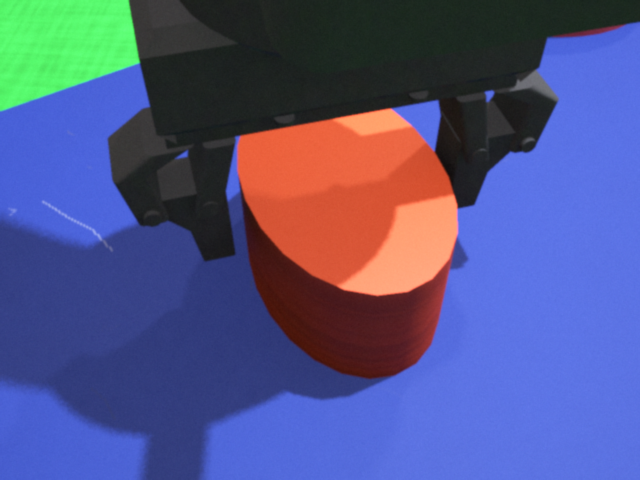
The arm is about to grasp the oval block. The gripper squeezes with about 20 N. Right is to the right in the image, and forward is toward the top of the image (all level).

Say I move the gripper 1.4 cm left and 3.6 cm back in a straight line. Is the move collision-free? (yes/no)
no
